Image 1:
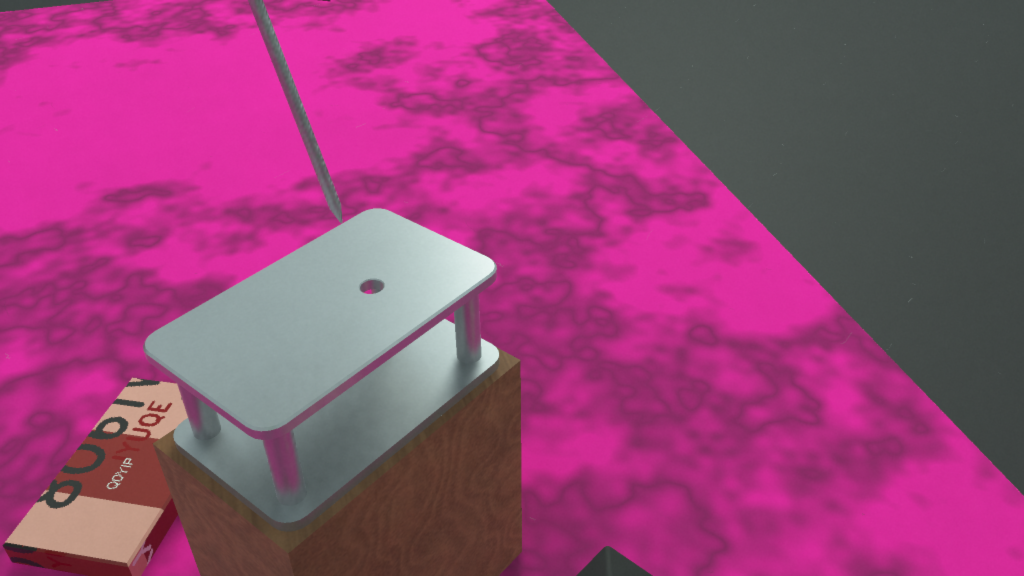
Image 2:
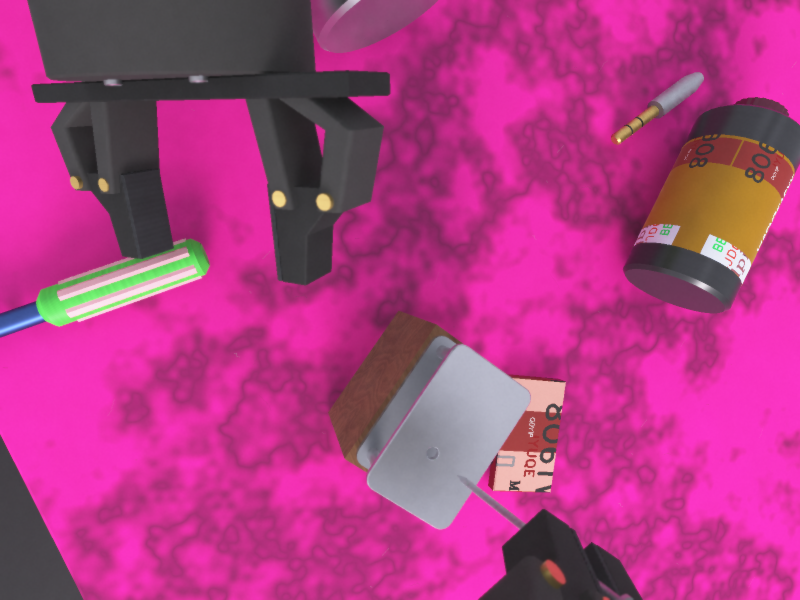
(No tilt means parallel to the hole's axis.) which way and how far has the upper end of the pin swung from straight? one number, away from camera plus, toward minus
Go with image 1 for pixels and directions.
+8°

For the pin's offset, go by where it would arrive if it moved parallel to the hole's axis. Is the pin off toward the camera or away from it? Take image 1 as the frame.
away

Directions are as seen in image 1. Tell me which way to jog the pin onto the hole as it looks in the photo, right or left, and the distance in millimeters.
Right, 3.7 millimeters

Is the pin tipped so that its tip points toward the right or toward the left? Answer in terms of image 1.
Its tip points toward the right.

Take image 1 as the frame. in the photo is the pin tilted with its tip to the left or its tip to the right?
right
